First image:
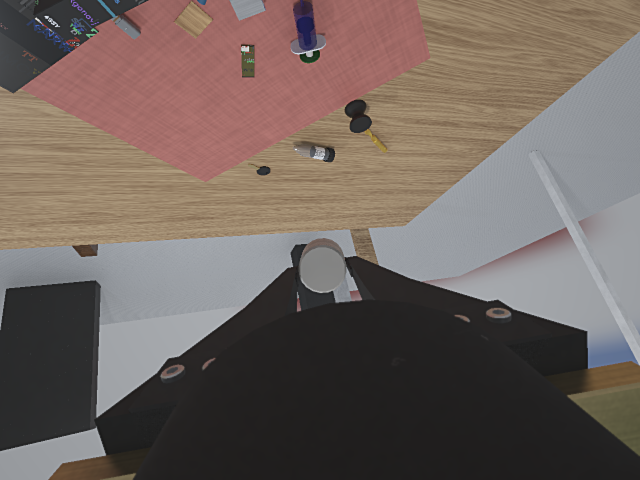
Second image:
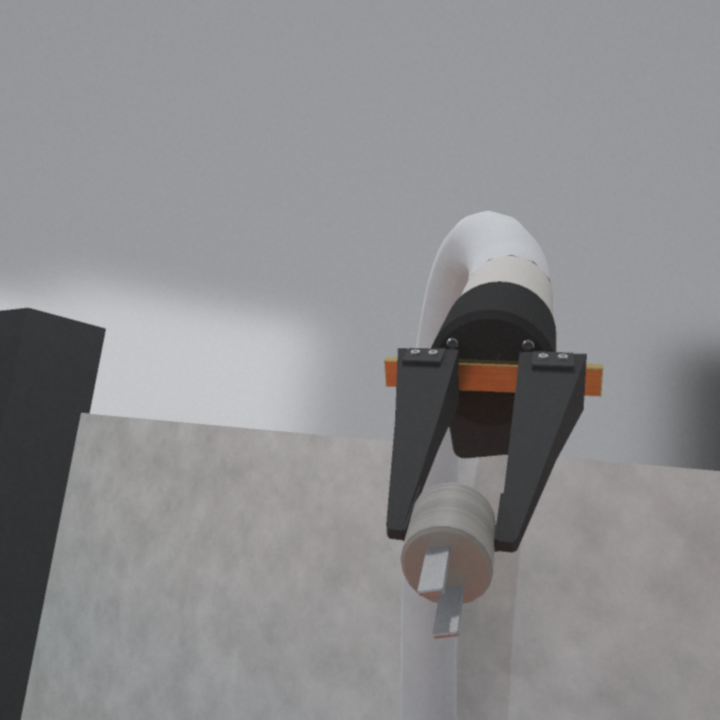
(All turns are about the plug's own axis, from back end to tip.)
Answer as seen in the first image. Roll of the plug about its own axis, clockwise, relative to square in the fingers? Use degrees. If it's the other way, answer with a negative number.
15
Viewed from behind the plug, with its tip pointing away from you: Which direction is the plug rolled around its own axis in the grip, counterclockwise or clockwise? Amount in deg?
Clockwise, 15°
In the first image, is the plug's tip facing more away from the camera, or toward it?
Away
